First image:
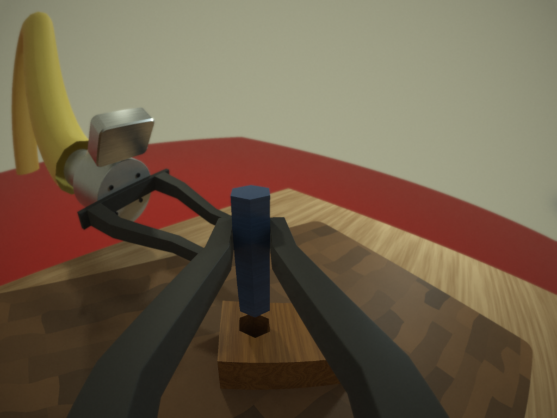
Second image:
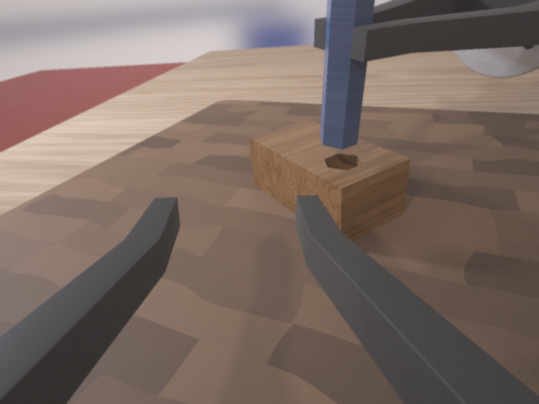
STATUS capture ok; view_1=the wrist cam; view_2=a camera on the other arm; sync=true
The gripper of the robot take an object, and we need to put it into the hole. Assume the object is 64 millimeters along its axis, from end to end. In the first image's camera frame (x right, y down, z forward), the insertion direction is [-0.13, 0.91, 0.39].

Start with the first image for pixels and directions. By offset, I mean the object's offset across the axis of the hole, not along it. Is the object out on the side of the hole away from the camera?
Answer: Yes
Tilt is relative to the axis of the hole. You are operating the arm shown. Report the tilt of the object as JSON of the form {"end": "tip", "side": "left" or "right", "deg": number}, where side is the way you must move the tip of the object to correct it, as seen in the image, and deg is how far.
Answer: {"end": "tip", "side": "left", "deg": 6}
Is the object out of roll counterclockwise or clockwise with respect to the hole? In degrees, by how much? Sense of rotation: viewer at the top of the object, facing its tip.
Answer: 1° clockwise
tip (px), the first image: (254, 305)
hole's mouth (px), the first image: (254, 324)
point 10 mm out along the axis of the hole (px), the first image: (255, 312)
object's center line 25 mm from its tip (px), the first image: (253, 269)
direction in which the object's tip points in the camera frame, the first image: [-0.02, 0.91, 0.41]
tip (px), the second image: (338, 140)
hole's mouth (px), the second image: (343, 161)
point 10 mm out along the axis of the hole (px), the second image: (343, 142)
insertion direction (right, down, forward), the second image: [0.08, 0.86, 0.50]
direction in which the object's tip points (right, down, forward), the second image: [0.02, 0.82, 0.57]
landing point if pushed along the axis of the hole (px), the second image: (338, 164)
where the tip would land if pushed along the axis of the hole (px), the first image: (253, 319)
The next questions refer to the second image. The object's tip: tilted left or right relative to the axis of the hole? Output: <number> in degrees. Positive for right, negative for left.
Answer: -4
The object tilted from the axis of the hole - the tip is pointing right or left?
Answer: left
